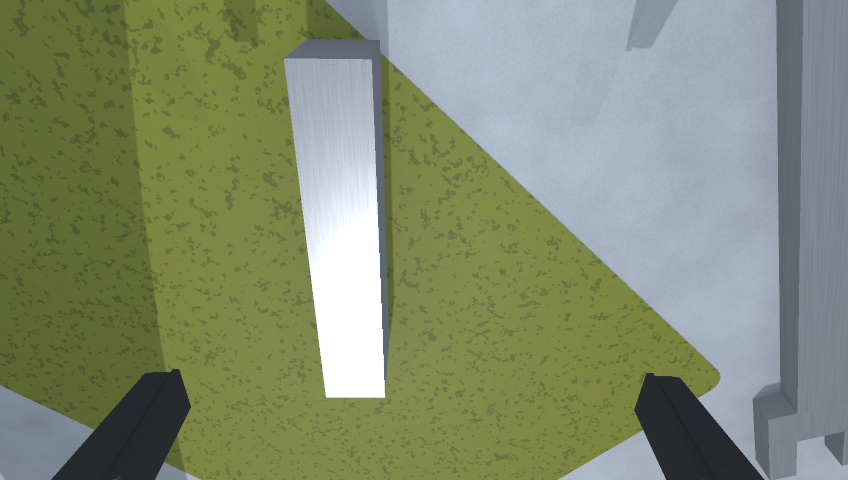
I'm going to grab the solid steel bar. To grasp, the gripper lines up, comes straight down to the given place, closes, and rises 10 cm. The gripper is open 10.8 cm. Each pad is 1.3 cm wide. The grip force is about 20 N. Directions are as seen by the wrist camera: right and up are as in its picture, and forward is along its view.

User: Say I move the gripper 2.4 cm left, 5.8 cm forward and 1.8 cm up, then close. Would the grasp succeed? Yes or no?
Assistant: Yes
